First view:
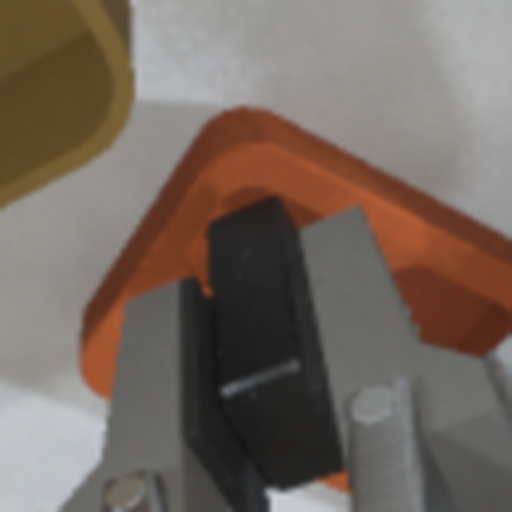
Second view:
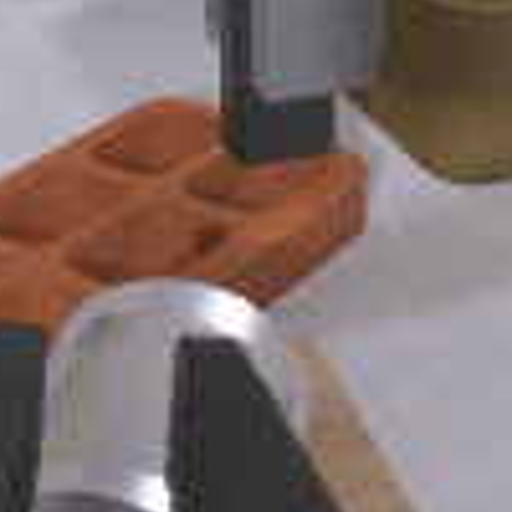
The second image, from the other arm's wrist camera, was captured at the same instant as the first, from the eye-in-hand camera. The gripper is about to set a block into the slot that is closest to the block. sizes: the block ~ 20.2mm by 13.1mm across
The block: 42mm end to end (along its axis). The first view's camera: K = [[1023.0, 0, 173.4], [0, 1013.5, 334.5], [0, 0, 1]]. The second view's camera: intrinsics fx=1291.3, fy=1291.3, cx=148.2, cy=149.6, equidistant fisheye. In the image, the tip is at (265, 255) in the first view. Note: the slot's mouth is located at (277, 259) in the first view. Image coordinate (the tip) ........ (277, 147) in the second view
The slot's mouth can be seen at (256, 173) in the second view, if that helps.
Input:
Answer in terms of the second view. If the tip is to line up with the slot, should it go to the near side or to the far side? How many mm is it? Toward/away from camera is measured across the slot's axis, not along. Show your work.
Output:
The second view: tip at (277, 147), slot at (256, 173)
The first view: tip at (265, 255), slot at (277, 259)
Let g be the gap along the axis, d the offset away from the second view's camera, and s the offset to the right in the second view
s ≈ 4.1 mm
In the second view it looks 4.9 mm out along the axis: 0.88 g + 0.48 d = 4.9
In the first view it looks -1.7 mm across the axis (right is positive): -0.99 d + 0.12 s = -1.7
Solving: g = 4.4 mm, d = 2.2 mm
Final answer: 2.2 mm to the near side
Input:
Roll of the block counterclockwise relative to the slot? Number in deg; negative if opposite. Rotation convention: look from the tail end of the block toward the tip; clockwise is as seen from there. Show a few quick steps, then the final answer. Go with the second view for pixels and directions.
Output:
Across its tip, its midline runs from (231, 154) to (322, 140)
Matched to the slot, that would run from (247, 164) to (305, 131)
So it's rolled about 33° clockwise
Final answer: -33
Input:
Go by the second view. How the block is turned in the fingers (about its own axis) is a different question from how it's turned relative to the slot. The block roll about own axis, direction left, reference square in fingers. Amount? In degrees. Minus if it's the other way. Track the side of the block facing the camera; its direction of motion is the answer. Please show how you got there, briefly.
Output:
Across its tip, its midline runs from (231, 154) to (322, 140)
Square in the fingers, that would run from (231, 154) to (322, 140)
So it's rolled about 0°
Final answer: 0
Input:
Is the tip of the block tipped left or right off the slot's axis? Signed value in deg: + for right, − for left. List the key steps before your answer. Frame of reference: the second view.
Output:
Tip at (277, 147)
10 mm back along its center line: (277, 100)
If it were straight, that would be at (276, 101)
The difference has a component of 1.1 px right
At about 5.25 px/mm, that's 1.1 / 5.25 = 0.2 mm
Its tail end leans asin(0.2 / 10) = 1° that way, so its tip points left
Final answer: -1
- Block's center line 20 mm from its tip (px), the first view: (275, 329)
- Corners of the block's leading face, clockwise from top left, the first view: (207, 224), (276, 194), (321, 285), (256, 311)
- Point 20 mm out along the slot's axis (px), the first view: (294, 332)
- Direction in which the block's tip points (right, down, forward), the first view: [0.00, -0.60, 0.80]
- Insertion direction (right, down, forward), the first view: [-0.05, -0.61, 0.79]
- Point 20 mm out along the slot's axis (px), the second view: (254, 79)
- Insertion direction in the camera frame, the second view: [0.06, 0.89, 0.46]
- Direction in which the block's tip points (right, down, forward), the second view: [0.04, 0.91, 0.42]
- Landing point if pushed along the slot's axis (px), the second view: (277, 167)
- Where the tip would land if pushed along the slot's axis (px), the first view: (262, 240)
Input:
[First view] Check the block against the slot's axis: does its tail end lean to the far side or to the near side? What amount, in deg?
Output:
2° to the near side
